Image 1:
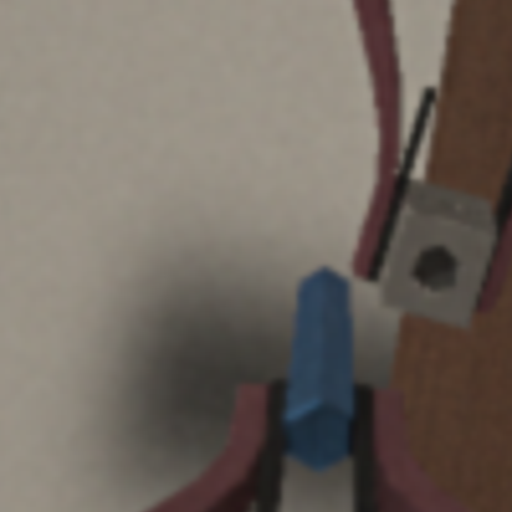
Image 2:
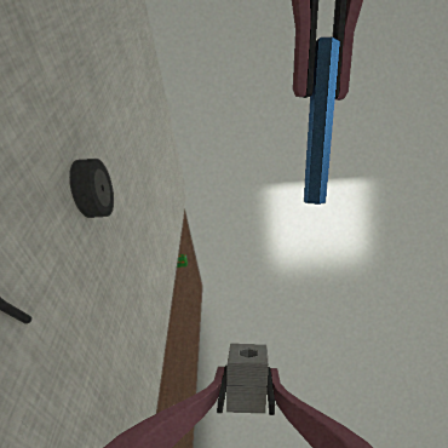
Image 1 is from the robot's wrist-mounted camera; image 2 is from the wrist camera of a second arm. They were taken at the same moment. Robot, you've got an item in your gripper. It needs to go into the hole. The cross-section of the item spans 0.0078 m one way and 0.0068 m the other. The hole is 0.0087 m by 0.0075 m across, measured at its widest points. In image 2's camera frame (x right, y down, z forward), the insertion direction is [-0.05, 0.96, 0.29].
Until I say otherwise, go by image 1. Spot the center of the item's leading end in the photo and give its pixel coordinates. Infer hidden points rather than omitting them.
(325, 294)

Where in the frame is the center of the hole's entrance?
(436, 270)

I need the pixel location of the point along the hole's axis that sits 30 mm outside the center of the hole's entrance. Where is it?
(443, 329)

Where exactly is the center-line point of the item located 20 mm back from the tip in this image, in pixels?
(322, 344)

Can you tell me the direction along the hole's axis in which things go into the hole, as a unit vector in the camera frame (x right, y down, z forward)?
[0.00, -0.16, 0.99]

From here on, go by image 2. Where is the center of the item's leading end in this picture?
(314, 203)

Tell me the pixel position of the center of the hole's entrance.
(248, 352)

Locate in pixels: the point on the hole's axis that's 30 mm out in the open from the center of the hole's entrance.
(251, 284)

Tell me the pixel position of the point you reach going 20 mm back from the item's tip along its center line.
(319, 140)

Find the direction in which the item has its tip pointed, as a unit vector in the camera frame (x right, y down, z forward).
[-0.03, 0.95, 0.32]

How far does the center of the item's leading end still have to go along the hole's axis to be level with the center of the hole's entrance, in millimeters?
63.3 mm

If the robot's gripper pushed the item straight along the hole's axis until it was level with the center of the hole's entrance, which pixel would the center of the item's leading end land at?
(299, 367)

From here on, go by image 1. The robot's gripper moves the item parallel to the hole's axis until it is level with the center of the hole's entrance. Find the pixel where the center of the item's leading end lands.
(340, 176)

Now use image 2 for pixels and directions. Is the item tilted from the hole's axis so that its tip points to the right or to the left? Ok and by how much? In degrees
Right, 1°

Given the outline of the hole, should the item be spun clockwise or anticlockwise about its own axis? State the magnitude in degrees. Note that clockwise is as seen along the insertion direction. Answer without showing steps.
Clockwise, 15°

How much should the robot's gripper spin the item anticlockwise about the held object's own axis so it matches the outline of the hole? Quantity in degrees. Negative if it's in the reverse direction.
-15

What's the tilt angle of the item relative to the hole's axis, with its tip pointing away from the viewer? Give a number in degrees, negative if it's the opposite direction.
2

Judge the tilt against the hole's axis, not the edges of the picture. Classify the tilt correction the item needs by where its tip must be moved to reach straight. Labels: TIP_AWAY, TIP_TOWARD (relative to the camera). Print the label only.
TIP_TOWARD

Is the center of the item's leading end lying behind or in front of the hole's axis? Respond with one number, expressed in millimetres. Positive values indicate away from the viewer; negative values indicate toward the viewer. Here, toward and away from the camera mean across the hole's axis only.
-9.8

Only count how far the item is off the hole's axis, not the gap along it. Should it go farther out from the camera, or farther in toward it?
Farther out from the camera, 9.8 mm.

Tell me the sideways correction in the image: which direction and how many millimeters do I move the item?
Left, 21.4 mm

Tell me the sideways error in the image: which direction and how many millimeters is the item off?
Right, 21.4 mm

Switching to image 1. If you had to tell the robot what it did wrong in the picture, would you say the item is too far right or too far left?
I'd say it's too far left.

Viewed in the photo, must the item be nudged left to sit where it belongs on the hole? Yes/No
No

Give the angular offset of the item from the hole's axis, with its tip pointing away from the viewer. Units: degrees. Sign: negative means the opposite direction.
2

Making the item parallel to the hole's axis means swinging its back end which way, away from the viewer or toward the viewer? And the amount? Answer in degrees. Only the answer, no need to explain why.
Away, 2°
